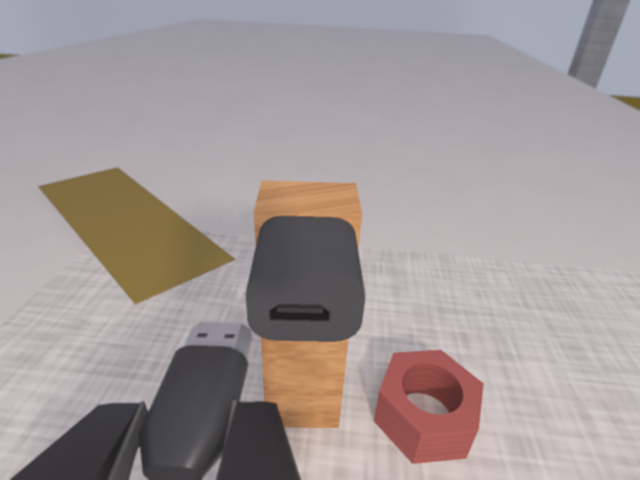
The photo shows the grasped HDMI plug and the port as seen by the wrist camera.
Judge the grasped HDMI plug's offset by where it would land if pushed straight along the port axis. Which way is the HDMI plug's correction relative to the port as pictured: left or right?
Right

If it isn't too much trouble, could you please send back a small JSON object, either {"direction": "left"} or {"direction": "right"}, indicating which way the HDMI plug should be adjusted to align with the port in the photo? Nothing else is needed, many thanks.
{"direction": "right"}

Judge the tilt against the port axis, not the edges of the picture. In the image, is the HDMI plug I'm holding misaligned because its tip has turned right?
Yes

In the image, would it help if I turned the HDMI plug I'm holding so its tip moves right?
No

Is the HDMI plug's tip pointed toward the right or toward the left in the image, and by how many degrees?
Toward the right, 3°

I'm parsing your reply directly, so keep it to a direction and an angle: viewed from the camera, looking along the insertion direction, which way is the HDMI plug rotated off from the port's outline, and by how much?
counterclockwise 2°

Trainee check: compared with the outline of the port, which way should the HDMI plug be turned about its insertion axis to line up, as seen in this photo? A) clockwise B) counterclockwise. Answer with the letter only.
A

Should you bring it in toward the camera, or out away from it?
In toward the camera
